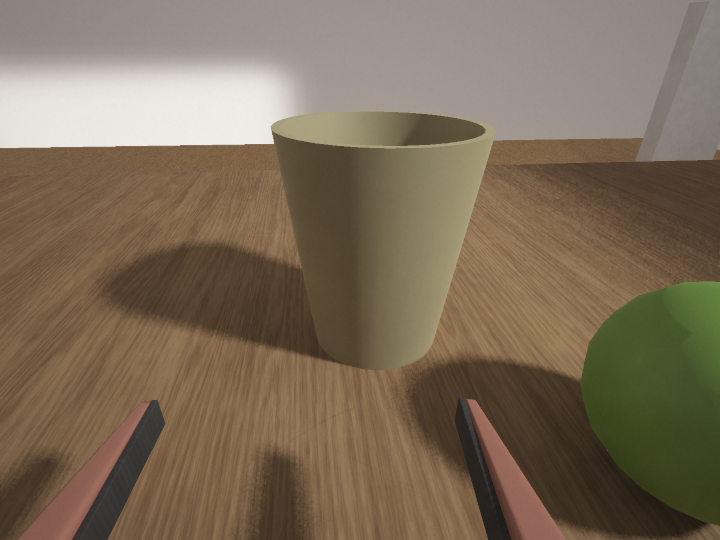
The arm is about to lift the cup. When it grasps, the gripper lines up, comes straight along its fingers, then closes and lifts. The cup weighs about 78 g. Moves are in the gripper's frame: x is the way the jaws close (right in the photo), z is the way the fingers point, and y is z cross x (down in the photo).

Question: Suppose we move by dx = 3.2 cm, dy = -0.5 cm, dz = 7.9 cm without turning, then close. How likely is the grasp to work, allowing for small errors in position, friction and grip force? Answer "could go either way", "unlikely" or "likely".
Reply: unlikely
